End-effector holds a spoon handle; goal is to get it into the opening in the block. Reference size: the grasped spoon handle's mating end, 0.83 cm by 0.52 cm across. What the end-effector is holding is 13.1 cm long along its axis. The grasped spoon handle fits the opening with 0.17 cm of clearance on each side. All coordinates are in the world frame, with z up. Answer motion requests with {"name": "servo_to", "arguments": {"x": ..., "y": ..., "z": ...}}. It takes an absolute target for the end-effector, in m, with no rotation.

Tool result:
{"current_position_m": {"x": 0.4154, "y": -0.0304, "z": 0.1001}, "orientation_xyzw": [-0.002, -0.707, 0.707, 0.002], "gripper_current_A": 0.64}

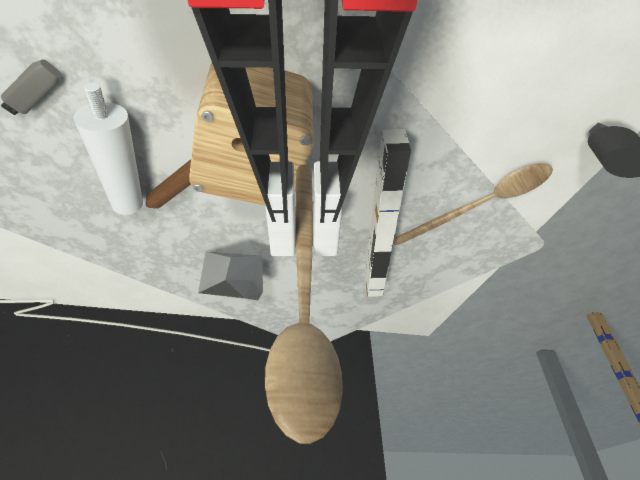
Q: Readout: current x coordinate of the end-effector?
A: 0.4154
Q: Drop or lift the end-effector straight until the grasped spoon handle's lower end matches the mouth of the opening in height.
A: {"name": "servo_to", "arguments": {"x": 0.4154, "y": -0.0304, "z": 0.0940}}
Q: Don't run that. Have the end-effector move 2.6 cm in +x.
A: {"name": "servo_to", "arguments": {"x": 0.4414, "y": -0.0304, "z": 0.1001}}
